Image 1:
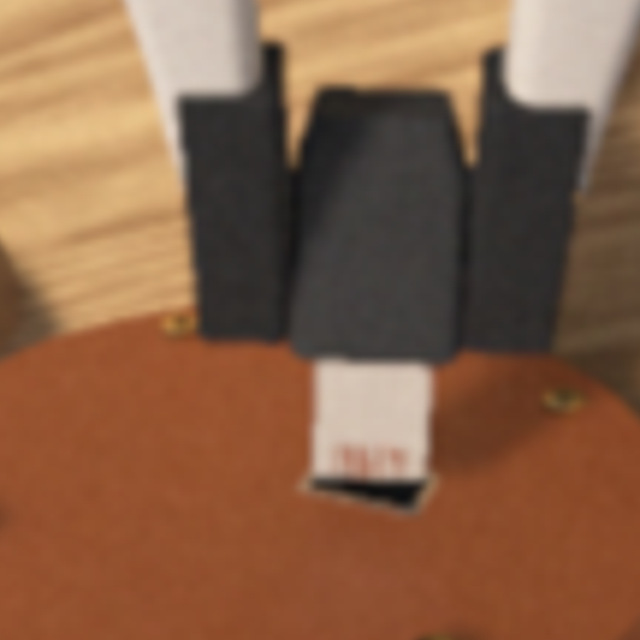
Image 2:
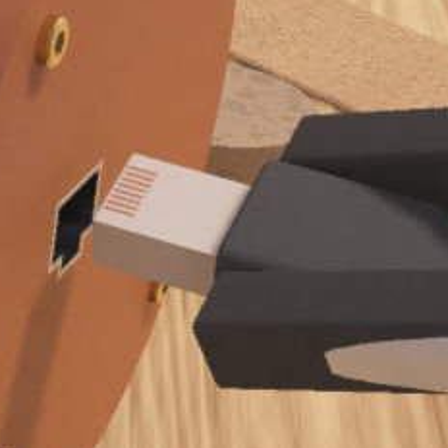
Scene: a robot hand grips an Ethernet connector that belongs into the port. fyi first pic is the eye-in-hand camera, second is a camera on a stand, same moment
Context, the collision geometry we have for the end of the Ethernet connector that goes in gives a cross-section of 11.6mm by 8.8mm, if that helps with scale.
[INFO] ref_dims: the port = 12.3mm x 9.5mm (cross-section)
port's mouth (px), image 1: [369, 482]
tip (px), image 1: [369, 462]
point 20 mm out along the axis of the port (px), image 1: [377, 319]
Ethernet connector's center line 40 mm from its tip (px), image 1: [383, 101]
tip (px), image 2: [111, 207]
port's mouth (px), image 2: [75, 216]
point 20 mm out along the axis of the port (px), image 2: [243, 265]
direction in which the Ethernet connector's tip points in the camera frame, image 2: [-0.91, -0.27, 0.33]
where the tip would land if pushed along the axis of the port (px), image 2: [75, 196]
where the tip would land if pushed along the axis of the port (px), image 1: [367, 496]

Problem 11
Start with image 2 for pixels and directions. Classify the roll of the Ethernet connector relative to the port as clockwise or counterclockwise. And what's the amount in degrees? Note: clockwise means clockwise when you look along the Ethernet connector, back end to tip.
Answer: counterclockwise, 18 degrees

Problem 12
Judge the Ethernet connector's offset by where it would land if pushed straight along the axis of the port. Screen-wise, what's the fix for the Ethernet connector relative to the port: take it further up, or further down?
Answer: Take it further down on the screen.

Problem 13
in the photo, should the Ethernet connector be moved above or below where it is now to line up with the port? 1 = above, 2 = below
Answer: 2

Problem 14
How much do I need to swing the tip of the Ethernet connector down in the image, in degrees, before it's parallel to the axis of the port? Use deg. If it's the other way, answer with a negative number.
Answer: 0

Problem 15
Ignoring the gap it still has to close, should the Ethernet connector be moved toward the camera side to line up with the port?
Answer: No

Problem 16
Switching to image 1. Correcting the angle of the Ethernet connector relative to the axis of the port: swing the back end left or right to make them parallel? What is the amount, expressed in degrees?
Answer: 0 degrees
